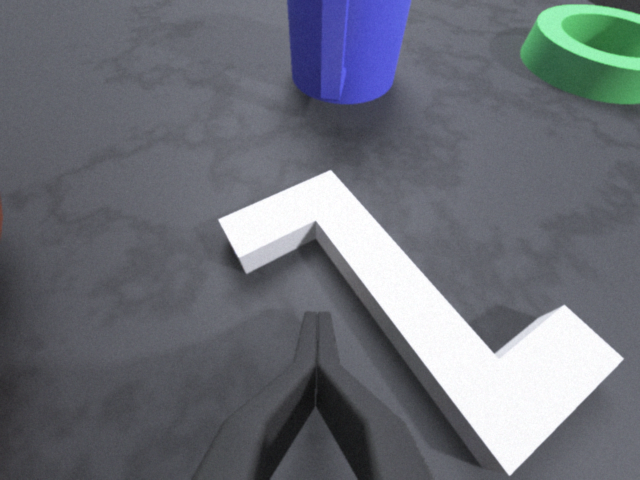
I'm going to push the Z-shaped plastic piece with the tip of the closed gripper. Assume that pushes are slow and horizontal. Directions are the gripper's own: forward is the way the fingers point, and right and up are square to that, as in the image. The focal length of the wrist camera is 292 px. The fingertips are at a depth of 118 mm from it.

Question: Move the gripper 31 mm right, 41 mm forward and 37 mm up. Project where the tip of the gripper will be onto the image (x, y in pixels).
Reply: (380, 220)

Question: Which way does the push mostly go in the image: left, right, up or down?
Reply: up

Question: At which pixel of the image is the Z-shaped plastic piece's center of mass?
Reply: (390, 288)

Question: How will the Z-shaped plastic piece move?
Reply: It slides, and turns clockwise by about 25° (seen from above).
